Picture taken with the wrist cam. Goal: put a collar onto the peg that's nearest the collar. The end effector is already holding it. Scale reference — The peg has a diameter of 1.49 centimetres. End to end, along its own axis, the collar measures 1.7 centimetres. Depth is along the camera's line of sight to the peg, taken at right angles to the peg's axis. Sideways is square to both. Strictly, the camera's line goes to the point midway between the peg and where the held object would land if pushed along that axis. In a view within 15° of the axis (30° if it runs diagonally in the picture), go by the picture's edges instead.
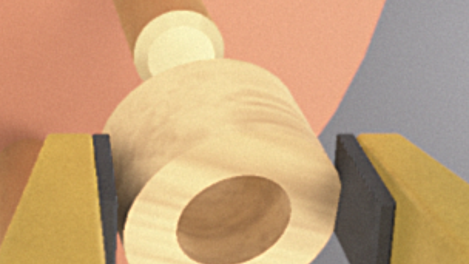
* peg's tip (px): [181, 58]
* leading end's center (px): [197, 145]
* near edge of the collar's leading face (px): [165, 68]
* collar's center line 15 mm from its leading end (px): [229, 213]
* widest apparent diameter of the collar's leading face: 210 px
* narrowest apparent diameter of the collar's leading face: 157 px
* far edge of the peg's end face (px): [192, 85]
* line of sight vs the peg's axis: 23.7°
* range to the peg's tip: 20.7 cm
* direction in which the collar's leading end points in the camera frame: [-0.19, -0.58, 0.79]
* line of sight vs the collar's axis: 41.5°
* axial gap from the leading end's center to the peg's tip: 29.7 mm
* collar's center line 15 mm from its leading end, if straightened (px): [217, 194]
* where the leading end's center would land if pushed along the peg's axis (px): [166, 66]
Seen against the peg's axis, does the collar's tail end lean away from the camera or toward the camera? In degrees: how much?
away, 13.8°
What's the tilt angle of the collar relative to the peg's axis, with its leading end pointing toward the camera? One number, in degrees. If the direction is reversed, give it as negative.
13.8
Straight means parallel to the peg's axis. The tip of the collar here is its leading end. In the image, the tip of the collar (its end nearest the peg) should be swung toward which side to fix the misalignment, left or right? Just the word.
right
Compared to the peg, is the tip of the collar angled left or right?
Left.
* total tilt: 13.9°
